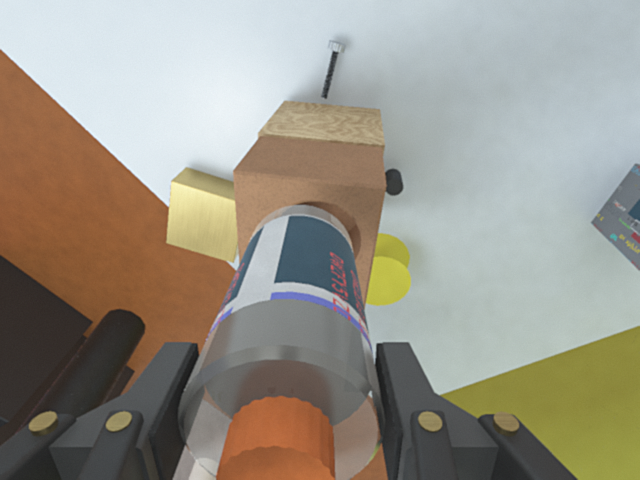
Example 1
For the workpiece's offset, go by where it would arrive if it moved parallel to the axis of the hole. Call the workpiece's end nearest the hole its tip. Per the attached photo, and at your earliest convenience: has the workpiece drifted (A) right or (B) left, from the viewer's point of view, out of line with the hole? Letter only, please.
B

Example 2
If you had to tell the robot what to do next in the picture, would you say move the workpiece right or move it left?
I'd say move it right.

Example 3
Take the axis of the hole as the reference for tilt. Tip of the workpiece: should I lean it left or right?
Right.

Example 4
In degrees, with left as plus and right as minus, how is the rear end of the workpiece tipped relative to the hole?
-4°

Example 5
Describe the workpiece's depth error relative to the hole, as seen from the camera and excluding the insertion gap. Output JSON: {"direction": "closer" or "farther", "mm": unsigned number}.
{"direction": "closer", "mm": 19.1}

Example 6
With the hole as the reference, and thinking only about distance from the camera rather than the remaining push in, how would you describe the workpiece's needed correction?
Further from the camera

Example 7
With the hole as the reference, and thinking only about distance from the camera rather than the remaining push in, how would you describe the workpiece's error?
Closer to the camera than the target

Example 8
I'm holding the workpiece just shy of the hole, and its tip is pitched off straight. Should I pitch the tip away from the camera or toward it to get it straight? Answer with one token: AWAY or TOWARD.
TOWARD

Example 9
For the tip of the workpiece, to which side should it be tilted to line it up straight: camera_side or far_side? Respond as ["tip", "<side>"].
["tip", "camera_side"]
